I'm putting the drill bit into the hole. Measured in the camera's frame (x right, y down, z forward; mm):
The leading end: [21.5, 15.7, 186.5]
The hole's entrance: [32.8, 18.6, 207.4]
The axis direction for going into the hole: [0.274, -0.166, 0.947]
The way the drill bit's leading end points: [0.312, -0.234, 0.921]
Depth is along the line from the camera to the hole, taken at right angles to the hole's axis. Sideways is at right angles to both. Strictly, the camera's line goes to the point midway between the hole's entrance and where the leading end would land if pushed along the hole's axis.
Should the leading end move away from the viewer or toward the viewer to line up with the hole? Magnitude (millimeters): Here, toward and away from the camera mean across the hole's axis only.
3 mm away
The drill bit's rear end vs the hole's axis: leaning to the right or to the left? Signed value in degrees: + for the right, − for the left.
0
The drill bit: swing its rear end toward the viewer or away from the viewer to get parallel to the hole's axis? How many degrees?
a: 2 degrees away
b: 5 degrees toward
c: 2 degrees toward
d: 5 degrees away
b
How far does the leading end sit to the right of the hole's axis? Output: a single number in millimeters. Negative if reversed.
-8
